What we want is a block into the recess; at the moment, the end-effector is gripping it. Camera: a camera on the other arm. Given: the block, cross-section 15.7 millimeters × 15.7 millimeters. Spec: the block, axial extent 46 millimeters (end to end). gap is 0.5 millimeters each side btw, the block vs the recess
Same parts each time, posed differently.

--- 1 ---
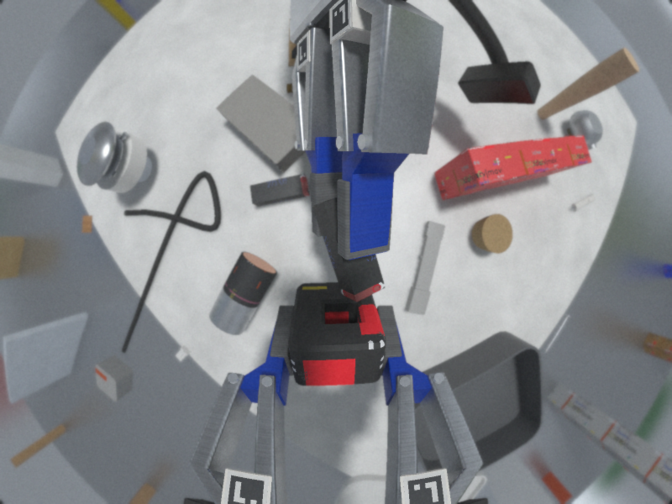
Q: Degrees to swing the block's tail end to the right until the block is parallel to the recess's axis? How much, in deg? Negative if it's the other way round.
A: 18
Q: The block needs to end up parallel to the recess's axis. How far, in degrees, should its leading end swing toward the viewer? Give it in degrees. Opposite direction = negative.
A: -11
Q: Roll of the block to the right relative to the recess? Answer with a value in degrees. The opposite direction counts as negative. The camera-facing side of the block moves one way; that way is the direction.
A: 23
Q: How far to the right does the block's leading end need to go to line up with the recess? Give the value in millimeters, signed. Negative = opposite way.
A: -10
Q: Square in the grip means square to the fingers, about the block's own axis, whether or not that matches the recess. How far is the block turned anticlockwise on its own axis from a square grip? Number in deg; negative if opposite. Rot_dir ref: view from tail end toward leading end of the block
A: 2
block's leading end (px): [363, 291]
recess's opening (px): [342, 310]

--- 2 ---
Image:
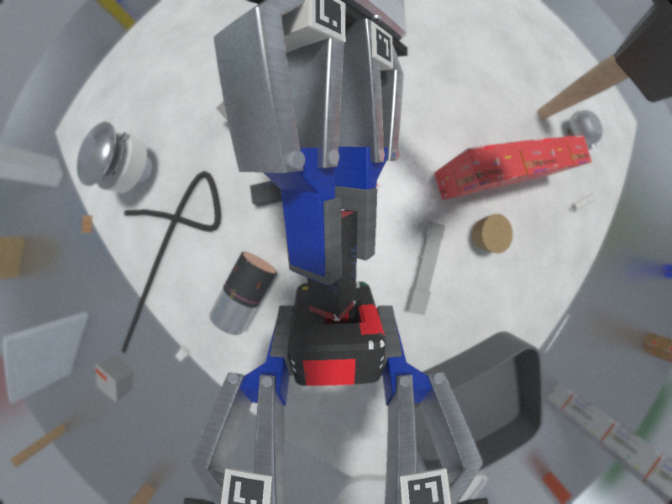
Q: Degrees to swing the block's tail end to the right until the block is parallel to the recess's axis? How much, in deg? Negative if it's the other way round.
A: 0
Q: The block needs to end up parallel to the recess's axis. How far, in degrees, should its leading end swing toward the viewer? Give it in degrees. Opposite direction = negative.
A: 0
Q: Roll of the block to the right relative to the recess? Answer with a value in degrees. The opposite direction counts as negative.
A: -34
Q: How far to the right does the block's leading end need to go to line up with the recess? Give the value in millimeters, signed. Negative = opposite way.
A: 4
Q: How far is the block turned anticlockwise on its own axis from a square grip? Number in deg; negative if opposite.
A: 6
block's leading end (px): [332, 308]
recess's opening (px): [342, 310]

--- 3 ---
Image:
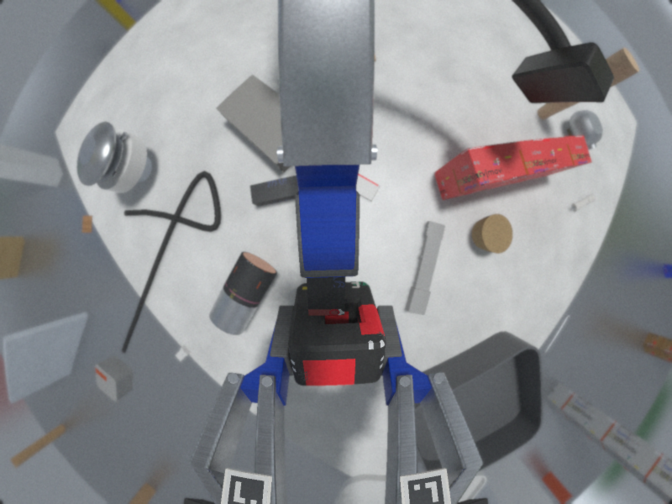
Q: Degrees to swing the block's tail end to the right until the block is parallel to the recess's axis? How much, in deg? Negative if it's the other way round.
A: -1
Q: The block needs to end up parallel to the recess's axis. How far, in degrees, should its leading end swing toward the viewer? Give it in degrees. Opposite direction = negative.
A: 1
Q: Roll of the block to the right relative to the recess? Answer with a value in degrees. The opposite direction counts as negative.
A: 0
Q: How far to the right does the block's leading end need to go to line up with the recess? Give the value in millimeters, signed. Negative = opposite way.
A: 7
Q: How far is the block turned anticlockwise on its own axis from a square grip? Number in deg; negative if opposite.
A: 0
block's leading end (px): [326, 305]
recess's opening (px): [342, 310]
